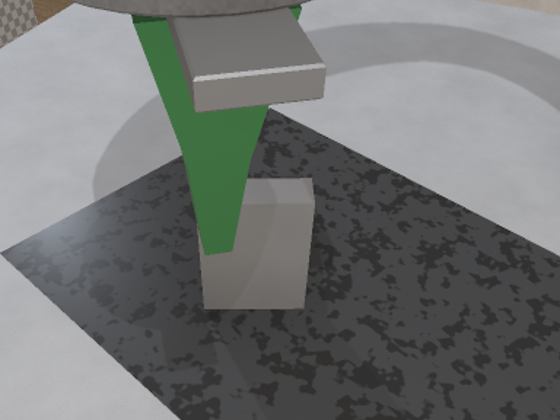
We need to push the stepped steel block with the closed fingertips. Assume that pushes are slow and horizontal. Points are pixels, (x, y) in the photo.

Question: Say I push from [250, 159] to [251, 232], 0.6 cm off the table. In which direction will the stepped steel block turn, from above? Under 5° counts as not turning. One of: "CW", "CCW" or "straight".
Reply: straight
